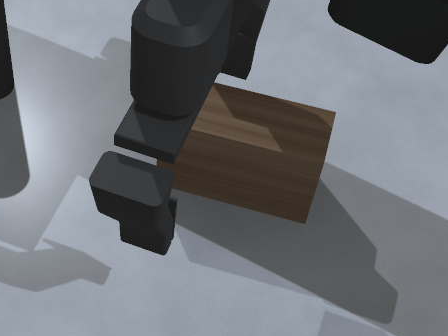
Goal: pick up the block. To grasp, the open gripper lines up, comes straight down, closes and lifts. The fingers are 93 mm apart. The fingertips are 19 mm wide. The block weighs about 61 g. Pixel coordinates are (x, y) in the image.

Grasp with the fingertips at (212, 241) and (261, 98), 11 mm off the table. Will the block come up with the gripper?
Yes
